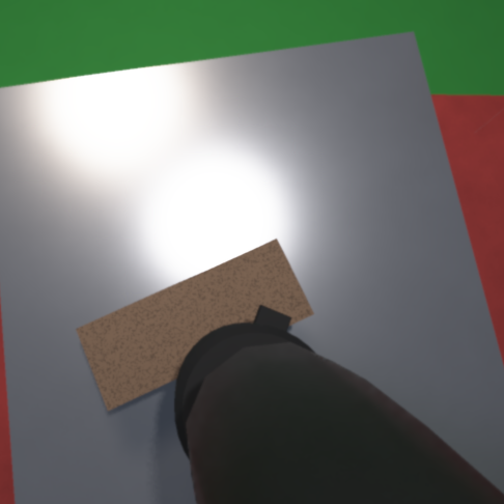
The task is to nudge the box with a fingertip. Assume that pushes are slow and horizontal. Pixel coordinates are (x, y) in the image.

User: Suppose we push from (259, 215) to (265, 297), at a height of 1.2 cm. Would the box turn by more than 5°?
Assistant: Yes.
